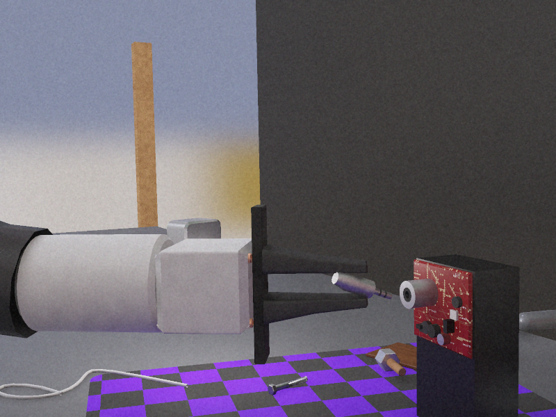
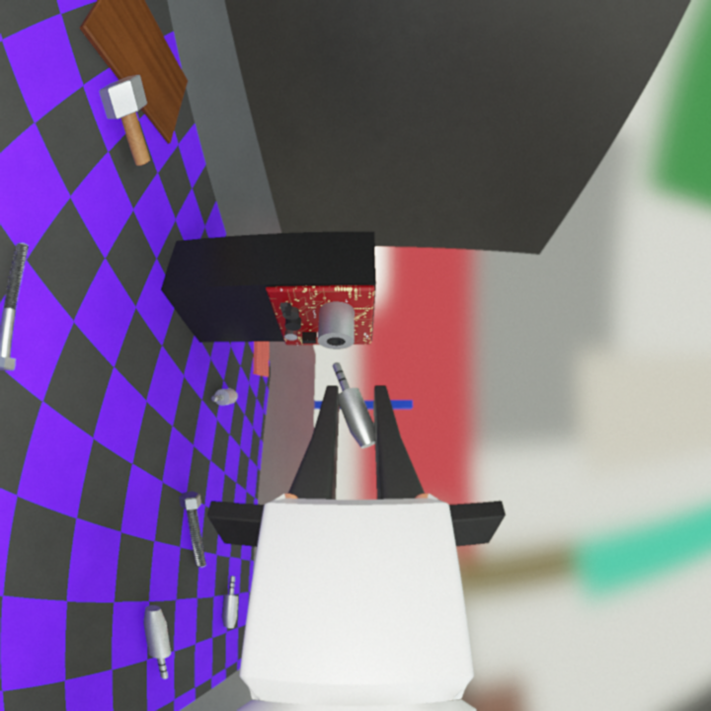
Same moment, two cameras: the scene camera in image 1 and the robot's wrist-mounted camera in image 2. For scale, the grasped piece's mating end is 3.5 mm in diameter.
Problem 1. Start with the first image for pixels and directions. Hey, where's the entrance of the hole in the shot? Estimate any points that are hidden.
[407, 294]
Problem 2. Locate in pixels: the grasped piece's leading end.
[391, 296]
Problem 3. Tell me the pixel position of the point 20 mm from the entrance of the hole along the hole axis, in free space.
[375, 298]
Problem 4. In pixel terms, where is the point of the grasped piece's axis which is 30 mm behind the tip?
[345, 281]
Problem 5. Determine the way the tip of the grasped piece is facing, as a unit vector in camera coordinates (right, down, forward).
[0.88, 0.32, 0.36]
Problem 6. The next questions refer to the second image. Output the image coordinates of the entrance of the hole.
[335, 341]
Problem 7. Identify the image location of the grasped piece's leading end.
[335, 363]
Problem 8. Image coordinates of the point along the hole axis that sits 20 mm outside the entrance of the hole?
[334, 385]
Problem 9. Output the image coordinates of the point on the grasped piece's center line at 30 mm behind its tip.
[362, 429]
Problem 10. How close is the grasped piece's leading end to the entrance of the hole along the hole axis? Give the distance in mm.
10.2 mm
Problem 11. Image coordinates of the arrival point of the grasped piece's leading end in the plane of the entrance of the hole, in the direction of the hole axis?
[336, 341]
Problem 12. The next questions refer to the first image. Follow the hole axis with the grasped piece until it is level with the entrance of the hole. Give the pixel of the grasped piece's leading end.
[407, 294]
